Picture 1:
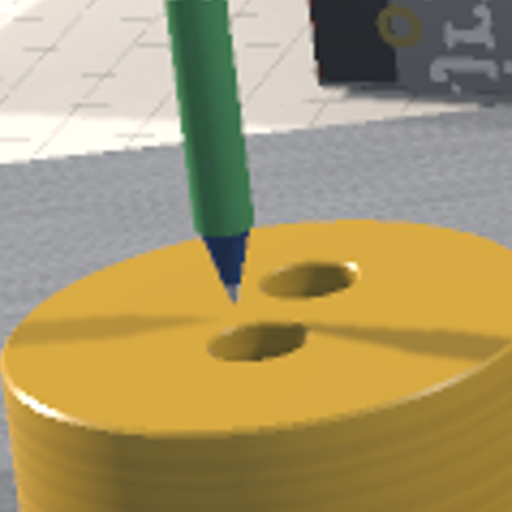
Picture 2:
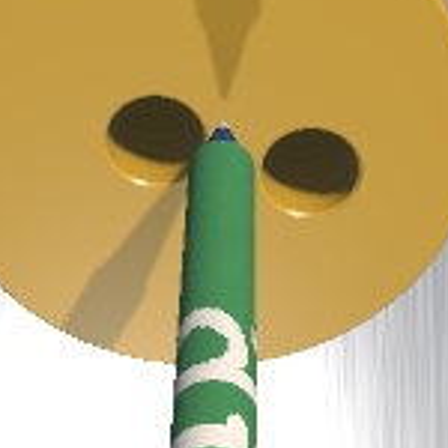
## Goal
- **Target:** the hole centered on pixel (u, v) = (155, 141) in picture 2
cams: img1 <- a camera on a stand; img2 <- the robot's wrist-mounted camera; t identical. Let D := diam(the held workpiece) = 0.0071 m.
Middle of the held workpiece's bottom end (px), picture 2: (223, 124)
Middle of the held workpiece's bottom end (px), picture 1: (234, 301)
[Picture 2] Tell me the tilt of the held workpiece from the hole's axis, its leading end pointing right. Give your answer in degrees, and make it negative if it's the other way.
2
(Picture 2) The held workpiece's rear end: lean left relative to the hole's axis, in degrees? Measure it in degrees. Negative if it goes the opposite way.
2
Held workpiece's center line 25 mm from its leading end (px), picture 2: (219, 245)
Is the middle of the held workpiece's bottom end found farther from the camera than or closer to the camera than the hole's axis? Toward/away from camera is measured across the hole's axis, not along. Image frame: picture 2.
Closer
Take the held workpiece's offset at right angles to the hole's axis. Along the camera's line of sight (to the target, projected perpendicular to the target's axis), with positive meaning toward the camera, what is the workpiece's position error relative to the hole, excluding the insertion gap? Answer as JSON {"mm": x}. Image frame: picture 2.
{"mm": 3.4}
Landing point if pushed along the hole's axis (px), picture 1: (236, 317)
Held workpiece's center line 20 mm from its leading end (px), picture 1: (214, 147)
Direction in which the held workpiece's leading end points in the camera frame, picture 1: [0.05, 0.95, 0.32]
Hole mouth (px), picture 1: (258, 340)
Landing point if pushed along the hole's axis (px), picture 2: (222, 115)
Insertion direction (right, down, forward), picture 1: [0.06, 0.96, 0.28]
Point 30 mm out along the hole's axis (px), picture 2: (150, 291)
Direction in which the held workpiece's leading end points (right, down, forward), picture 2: [0.05, -0.48, 0.87]
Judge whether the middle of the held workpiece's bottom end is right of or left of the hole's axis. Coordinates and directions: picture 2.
Right
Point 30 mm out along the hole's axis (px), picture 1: (229, 102)
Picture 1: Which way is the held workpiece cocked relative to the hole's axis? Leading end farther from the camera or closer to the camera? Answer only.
Farther
